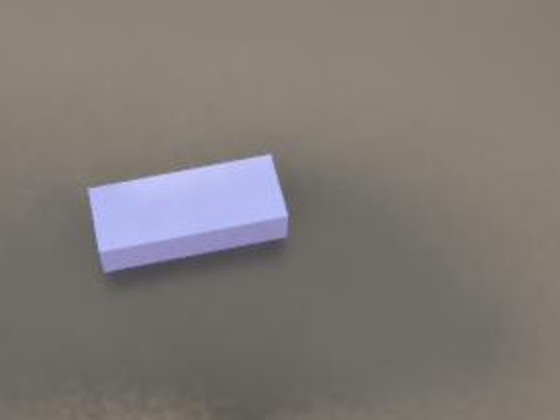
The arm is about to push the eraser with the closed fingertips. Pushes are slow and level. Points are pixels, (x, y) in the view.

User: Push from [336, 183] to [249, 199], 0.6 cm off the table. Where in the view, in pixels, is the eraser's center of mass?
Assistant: [188, 212]

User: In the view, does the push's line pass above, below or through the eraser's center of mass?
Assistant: Through it

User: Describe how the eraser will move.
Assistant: It slides along with almost no turn.
